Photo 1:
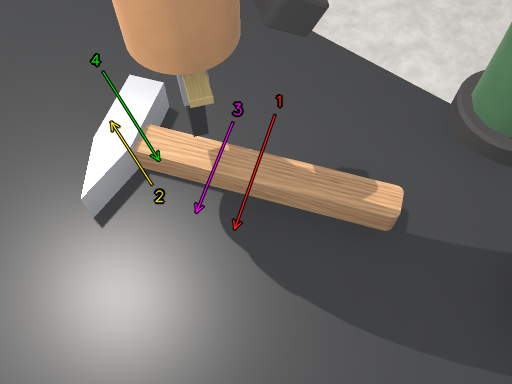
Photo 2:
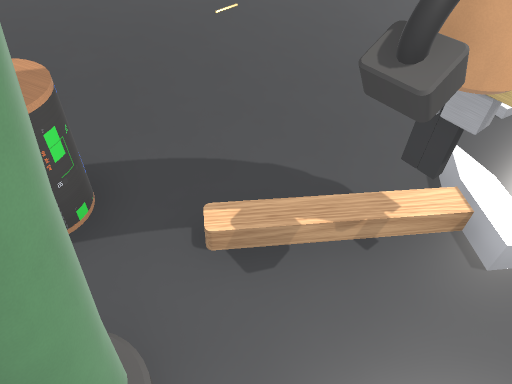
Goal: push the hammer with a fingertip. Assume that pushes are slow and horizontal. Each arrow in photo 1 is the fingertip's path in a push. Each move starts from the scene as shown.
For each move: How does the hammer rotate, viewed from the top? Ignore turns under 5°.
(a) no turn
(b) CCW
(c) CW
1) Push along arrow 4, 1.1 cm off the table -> c
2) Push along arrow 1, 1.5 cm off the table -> c
